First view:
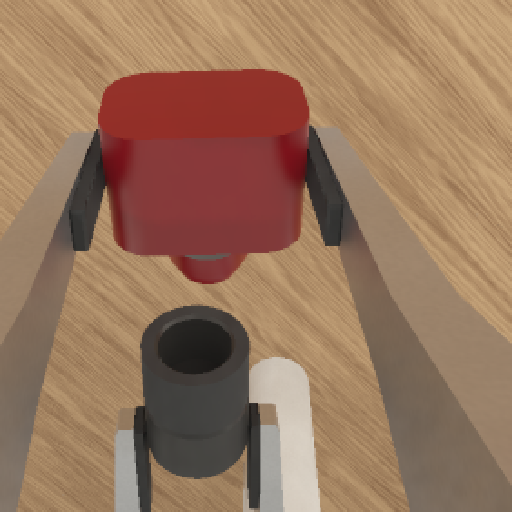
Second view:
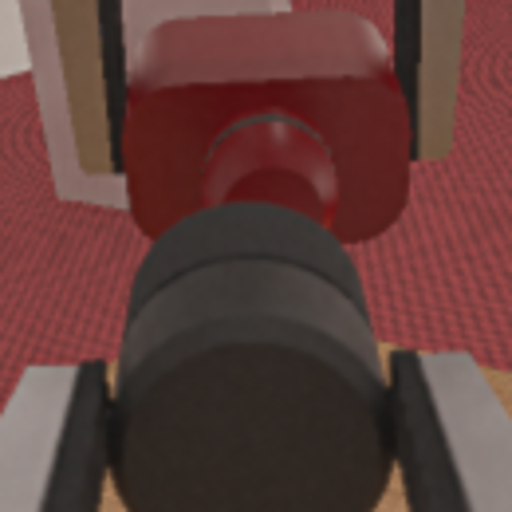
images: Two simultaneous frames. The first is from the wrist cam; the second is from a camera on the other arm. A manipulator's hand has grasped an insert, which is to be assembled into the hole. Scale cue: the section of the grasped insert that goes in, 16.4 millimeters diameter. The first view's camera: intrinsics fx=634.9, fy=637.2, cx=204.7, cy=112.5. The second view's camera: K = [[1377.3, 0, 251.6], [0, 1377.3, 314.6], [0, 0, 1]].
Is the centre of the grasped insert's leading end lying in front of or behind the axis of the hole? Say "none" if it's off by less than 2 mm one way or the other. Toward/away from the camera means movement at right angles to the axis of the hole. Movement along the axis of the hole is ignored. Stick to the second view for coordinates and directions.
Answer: in front
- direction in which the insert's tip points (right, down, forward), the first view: [0.03, 0.86, 0.52]
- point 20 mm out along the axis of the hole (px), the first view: [192, 270]
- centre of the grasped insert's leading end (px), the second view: [272, 214]
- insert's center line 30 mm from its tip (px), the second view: [262, 116]
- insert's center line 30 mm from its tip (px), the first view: [204, 141]
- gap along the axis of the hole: 0.0239 m

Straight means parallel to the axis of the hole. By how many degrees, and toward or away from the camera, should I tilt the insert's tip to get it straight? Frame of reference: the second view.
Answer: 7 degrees, toward the camera.

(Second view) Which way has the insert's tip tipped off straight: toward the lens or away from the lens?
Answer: Away from the lens, by 7°.
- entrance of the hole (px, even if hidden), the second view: [246, 315]
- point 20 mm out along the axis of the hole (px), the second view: [244, 246]
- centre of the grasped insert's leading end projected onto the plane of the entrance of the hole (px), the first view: [210, 350]
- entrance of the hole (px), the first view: [194, 342]
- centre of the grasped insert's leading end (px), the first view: [208, 262]
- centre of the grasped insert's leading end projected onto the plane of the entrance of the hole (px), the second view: [279, 291]

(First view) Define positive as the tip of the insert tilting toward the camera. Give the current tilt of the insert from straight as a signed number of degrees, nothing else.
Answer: -7

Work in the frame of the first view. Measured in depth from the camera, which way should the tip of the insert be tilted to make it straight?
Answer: Toward the camera
